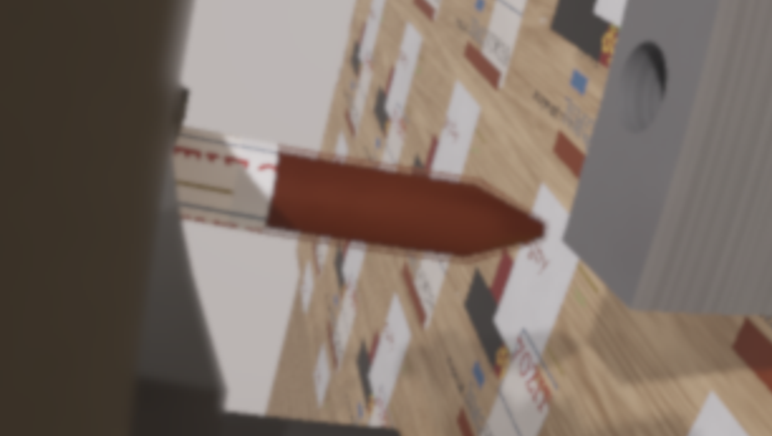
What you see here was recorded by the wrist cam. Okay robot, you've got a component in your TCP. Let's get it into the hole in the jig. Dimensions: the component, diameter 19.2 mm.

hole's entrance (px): [641, 86]
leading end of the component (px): [545, 230]
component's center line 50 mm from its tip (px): [323, 198]
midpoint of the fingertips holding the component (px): [141, 157]
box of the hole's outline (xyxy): [617, 40, 666, 132]
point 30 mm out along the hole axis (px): [513, 61]
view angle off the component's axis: 67°
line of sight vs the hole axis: 59°
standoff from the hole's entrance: 10 mm
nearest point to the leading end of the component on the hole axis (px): [602, 79]
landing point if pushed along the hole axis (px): [582, 235]

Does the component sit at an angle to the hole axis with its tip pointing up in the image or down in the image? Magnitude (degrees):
0°

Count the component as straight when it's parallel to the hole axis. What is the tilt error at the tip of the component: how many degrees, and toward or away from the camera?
3° toward the camera

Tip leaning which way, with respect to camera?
Toward the camera.

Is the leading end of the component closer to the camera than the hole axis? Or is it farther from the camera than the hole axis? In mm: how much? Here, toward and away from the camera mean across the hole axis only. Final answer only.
farther, 15 mm
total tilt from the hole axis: 3°
